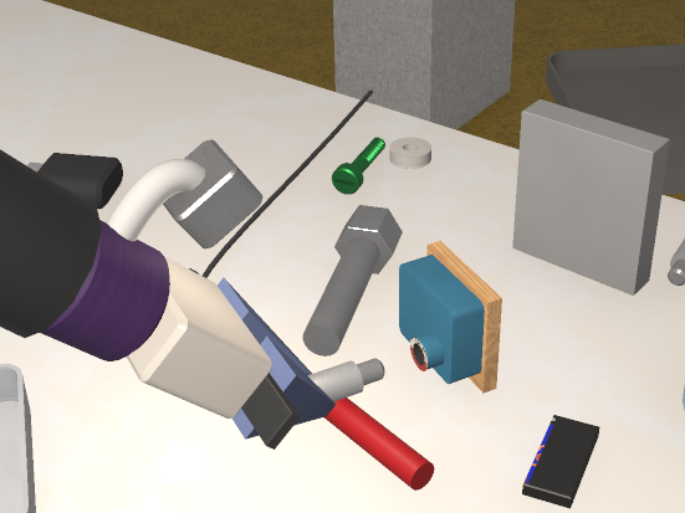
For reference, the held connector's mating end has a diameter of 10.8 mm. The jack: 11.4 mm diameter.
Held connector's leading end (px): (381, 367)
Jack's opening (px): (418, 354)
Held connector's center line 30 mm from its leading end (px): (326, 386)
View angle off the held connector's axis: 68°
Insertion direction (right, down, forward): [0.90, -0.27, 0.34]
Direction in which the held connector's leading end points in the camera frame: [0.90, -0.27, 0.34]
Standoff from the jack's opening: 21.1 mm
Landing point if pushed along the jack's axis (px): (418, 354)
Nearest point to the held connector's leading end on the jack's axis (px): (381, 367)
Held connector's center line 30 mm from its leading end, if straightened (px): (326, 386)
